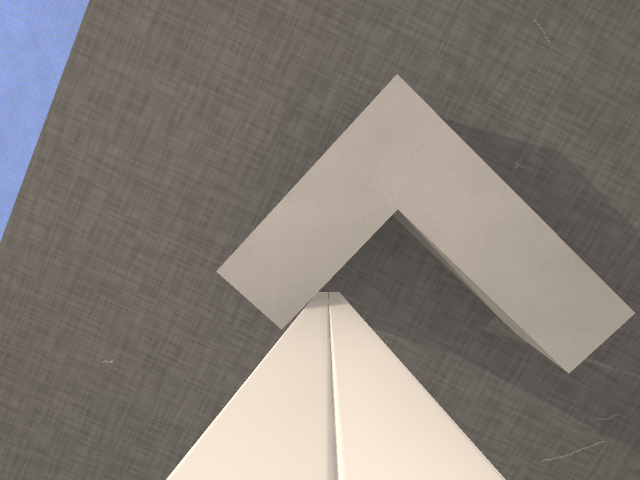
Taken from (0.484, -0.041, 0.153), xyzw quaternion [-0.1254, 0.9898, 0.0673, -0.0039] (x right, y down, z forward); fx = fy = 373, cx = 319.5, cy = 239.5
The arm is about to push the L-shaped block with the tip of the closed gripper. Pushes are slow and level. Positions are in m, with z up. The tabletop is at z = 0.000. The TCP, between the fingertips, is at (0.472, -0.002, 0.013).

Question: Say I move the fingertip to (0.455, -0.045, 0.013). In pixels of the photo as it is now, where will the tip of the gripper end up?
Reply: (403, 197)

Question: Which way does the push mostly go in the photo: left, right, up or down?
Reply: up

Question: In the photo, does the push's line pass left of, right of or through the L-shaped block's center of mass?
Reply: Left of it

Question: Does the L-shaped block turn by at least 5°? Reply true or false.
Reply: true
